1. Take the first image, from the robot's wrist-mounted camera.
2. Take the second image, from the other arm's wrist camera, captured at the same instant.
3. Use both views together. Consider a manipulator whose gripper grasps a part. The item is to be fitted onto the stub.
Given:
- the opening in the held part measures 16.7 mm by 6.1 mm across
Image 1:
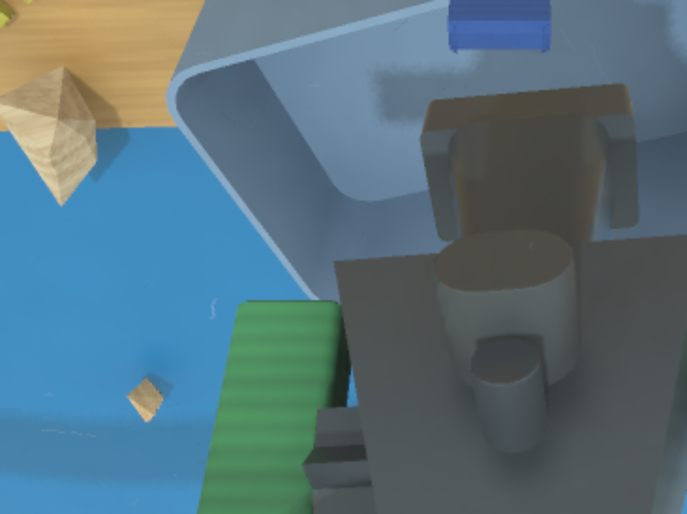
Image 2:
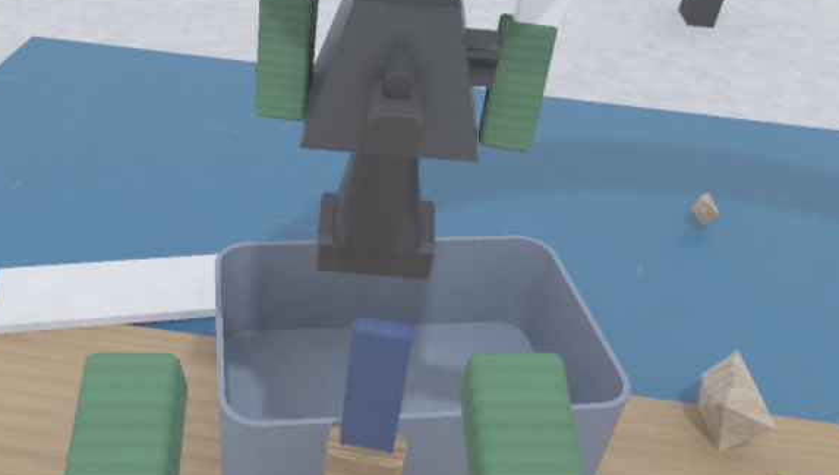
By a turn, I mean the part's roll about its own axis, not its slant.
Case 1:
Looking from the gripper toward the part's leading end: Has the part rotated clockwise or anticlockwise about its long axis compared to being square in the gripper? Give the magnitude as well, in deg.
Anticlockwise, 6 deg
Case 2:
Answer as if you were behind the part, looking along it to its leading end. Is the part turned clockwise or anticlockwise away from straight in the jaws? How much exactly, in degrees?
Anticlockwise, 6 deg
